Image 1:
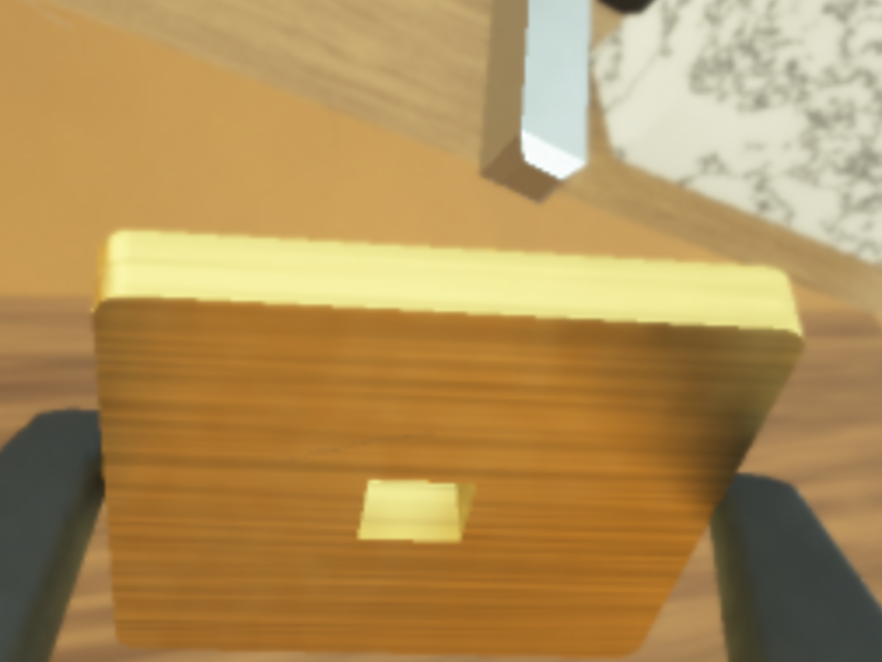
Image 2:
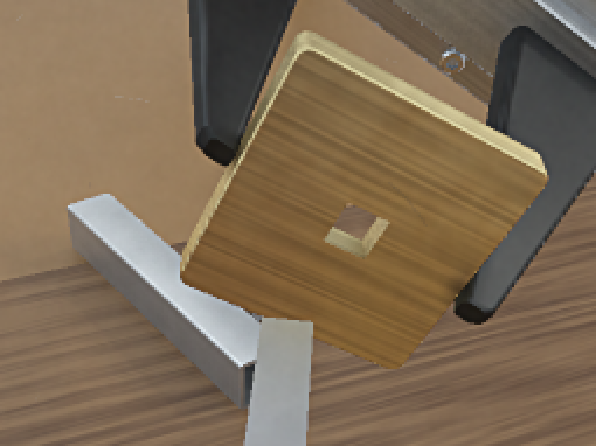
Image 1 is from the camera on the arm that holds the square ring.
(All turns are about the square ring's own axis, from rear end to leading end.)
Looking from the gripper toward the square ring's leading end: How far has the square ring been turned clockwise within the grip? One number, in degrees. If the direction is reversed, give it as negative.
4.5
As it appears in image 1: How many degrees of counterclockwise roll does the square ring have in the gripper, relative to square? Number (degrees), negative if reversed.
-4.5
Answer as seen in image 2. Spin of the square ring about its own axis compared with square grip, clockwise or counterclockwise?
Counterclockwise
